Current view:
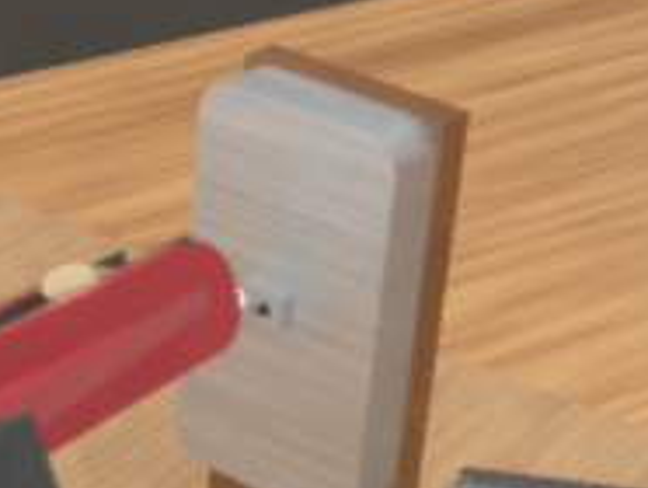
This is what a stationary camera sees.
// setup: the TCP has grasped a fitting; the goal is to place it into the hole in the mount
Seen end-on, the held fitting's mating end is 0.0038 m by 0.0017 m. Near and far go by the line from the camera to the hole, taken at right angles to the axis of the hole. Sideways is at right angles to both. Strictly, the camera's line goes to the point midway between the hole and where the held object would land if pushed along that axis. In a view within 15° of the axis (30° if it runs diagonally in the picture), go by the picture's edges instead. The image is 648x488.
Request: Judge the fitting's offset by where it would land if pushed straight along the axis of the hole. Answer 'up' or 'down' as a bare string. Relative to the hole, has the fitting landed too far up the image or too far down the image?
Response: up
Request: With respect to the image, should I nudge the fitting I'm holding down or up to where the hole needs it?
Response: down
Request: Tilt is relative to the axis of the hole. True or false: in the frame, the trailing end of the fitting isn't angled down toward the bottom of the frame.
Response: True
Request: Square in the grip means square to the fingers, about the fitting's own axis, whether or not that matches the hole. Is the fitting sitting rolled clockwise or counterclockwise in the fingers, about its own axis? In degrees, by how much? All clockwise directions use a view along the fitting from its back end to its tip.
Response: Hard to tell from this view: probably between 23° clockwise and 23° counterclockwise. A closer look or another angle would help.
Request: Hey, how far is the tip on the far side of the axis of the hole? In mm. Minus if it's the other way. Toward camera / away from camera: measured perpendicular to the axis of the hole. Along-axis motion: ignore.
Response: +0.7
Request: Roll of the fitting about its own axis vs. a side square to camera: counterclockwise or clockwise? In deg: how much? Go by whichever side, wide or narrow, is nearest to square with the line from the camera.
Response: Hard to tell from this view: probably between 23° clockwise and 24° counterclockwise. I'd look again from closer, or from another side.
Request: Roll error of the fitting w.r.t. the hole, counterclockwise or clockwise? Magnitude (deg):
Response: Can't tell exactly from this view: probably between 2° clockwise and 44° counterclockwise. A closer look or another angle would help.
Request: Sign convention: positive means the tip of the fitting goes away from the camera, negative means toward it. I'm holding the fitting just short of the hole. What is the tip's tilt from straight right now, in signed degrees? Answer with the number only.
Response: 21
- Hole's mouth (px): (259,308)
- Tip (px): (250,304)
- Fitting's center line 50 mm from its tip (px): (91,285)
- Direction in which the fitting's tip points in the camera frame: [0.46, 0.04, 0.89]
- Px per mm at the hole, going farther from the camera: 4.7
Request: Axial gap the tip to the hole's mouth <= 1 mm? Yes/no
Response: Yes
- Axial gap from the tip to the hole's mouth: 0.8 mm
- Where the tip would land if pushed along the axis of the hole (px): (253,303)
